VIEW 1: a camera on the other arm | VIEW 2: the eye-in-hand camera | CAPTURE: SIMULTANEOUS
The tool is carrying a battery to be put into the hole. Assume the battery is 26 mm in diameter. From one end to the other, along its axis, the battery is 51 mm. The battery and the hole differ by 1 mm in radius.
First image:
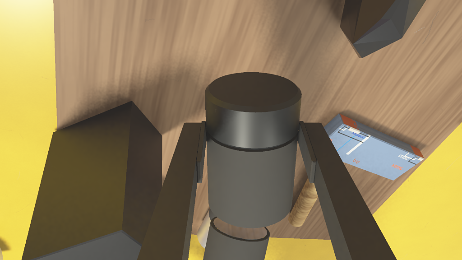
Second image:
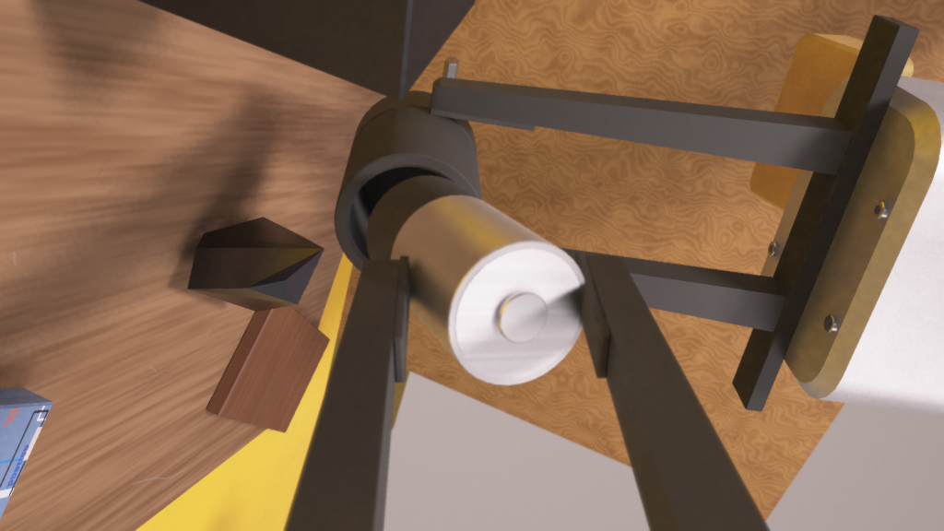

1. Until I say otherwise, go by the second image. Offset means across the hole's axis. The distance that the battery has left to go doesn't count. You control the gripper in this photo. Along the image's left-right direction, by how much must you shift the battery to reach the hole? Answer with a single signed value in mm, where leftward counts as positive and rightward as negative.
+3 mm
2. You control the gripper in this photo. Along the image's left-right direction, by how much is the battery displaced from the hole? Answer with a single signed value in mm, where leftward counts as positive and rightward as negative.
-3 mm
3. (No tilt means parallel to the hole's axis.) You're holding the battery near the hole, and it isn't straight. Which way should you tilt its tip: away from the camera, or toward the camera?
toward
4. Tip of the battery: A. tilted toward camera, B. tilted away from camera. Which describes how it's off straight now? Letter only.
B
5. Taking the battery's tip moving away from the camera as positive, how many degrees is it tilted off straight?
10.1°
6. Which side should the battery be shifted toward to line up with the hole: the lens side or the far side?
the far side
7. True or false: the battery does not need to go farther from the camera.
False
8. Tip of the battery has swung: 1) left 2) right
1
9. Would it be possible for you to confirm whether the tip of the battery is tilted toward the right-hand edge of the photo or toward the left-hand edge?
It is tilted toward the left-hand edge.
